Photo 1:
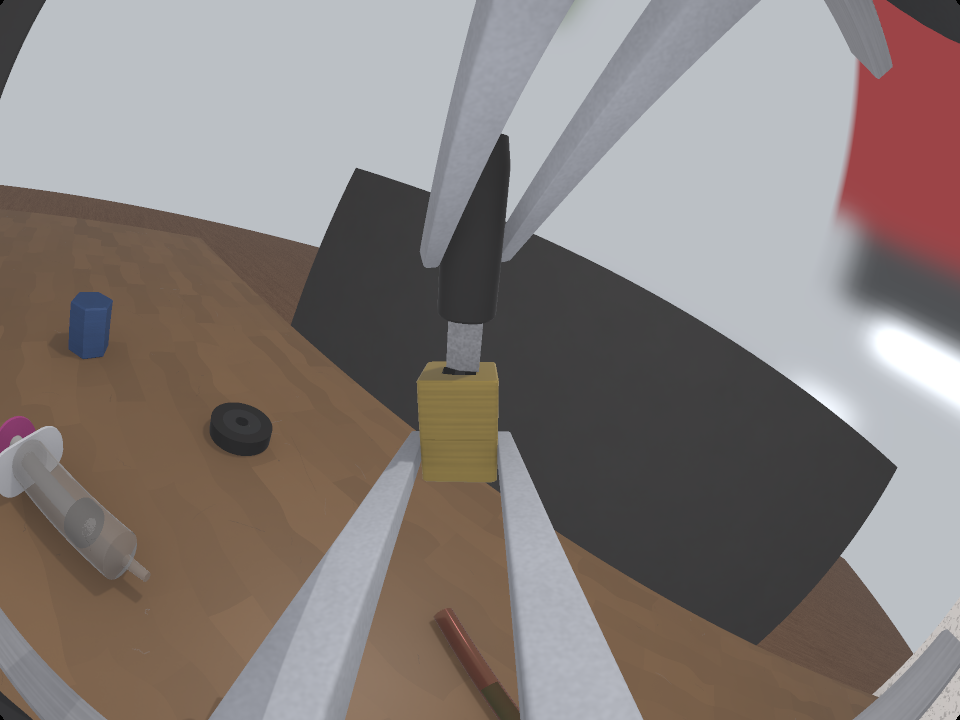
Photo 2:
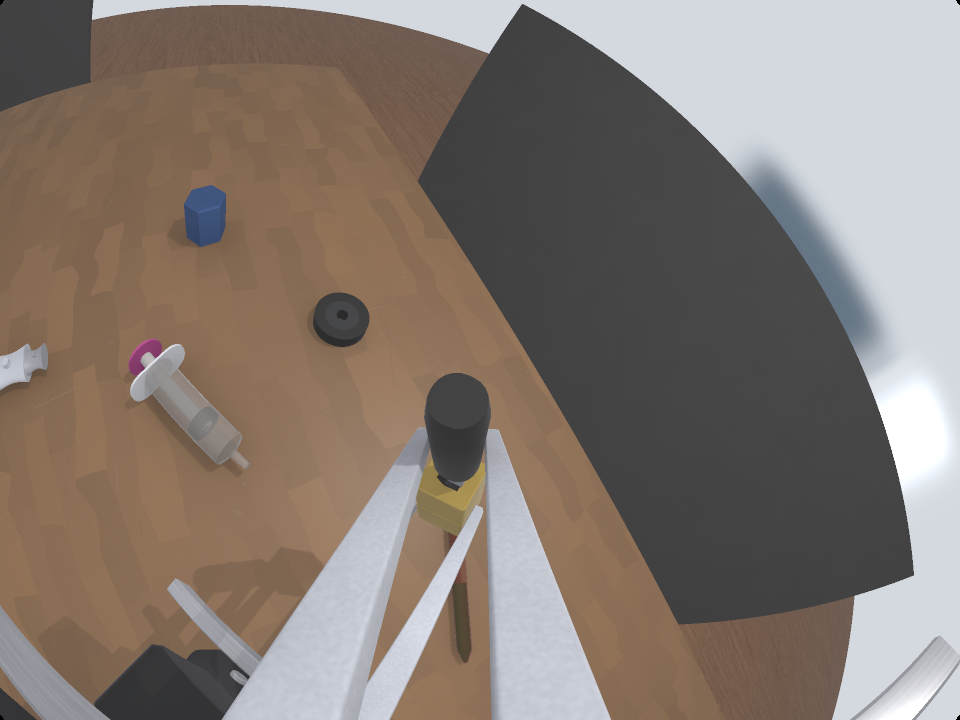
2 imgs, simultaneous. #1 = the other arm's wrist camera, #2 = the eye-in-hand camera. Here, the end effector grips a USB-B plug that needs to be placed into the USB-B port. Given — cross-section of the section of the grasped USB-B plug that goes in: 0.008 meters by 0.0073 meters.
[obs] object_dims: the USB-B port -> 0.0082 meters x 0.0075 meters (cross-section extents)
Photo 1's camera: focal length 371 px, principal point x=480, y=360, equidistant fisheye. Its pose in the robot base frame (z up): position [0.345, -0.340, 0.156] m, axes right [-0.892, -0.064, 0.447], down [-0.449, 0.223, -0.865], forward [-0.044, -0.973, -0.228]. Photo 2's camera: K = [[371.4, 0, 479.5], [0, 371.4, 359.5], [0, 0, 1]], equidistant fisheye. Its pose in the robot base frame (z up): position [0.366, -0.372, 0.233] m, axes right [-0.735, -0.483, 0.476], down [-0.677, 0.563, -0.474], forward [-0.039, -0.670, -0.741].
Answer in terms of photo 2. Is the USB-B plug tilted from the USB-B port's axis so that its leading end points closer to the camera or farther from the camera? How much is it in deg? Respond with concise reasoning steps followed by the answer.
If it were straight, the USB-B plug would be seen about 30° from end-on
It's seen about 15° from end-on
Its tail end leans 30 - 15 = 15° closer to the camera, so its leading end points farther from the camera
Answer: 15° farther
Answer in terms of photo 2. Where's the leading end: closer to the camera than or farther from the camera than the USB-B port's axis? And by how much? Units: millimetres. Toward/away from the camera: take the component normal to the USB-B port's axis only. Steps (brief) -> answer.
Photo 2: leading end at x=457, y=470, USB-B port at x=452, y=475
Photo 1: leading end at x=463, y=363, USB-B port at x=459, y=370
Let g be the gap along the axis, d the offset away from photo 2's camera, and s the offset to the right in photo 2
s ≈ 1.3 mm
In photo 2 it looks 1.6 mm out along the axis: 0.48 g + 0.87 d - 0.01 s = 1.6
In photo 1 it looks 1.6 mm out along the axis: 0.97 g + 0.23 d + 0.09 s = 1.6
Solving: g = 1.3 mm, d = 1.2 mm
Answer: 1.2 mm farther
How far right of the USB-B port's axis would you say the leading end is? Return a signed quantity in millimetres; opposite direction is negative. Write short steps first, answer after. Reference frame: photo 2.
Leading end at x=457, y=470, USB-B port at x=452, y=475
Gap along the axis ≈ 1.3 mm
Pushed straight in, it lands at x=456, y=472
Its miss has a component of 4.4 px right
Scale that way ≈ 3.31 px/mm
Offset = 4.4 / 3.31 = 1.3 mm
Answer: 1.3
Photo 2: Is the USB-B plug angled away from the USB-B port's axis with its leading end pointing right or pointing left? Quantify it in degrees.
1° right
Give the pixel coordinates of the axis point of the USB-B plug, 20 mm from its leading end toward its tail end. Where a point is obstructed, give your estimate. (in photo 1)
x=469, y=278
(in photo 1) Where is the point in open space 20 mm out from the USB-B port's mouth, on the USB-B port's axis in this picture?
x=458, y=280
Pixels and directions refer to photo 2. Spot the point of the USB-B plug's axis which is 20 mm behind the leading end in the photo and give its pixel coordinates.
x=457, y=450
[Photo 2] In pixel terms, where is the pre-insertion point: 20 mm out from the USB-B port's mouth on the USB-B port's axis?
x=455, y=438
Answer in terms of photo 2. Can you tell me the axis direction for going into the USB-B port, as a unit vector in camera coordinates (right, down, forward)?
[-0.10, 0.73, 0.68]
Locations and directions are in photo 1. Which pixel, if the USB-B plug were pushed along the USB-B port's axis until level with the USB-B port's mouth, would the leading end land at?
x=463, y=368
